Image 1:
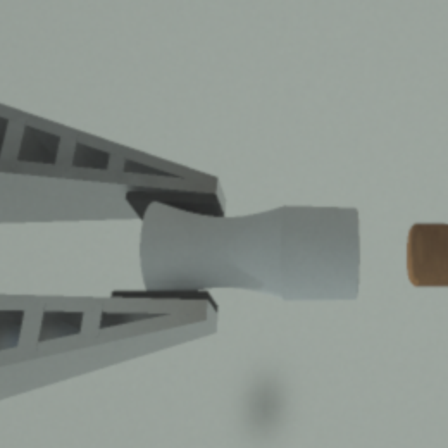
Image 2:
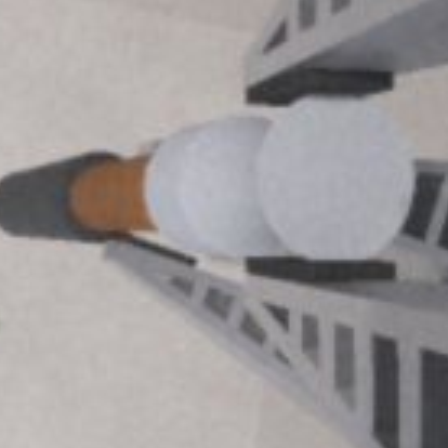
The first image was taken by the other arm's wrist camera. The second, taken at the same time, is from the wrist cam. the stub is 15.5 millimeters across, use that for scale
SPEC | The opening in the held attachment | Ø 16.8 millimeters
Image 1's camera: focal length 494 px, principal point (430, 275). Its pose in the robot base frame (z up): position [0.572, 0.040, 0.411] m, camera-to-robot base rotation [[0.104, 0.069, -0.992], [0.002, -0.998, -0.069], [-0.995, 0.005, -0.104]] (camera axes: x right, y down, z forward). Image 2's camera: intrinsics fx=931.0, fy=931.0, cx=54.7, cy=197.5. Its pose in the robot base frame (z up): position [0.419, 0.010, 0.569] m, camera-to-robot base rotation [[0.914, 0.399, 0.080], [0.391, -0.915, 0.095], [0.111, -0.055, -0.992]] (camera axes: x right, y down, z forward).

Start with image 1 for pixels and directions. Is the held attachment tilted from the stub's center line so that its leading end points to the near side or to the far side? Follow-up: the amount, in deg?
0 degrees
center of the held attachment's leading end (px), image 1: (356, 254)
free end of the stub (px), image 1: (411, 254)
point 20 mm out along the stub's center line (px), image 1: (327, 253)
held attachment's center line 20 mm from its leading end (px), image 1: (267, 253)
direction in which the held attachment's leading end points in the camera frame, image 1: [0.98, 0.00, 0.22]
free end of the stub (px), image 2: (177, 191)
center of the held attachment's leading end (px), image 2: (204, 188)
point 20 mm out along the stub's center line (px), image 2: (220, 187)
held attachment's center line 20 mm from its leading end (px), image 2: (256, 184)
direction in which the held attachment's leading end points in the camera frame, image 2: [-0.22, 0.02, 0.97]
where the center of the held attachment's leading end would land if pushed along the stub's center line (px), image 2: (177, 191)
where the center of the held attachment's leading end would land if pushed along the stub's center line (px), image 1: (411, 254)
